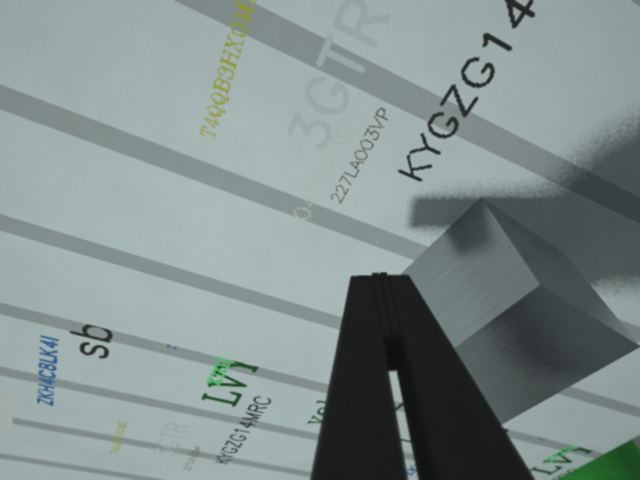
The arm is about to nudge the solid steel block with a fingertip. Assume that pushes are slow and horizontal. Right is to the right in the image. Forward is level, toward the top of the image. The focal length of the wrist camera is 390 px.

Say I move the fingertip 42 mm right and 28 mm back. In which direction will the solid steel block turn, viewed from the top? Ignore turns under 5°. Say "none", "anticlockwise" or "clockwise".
none
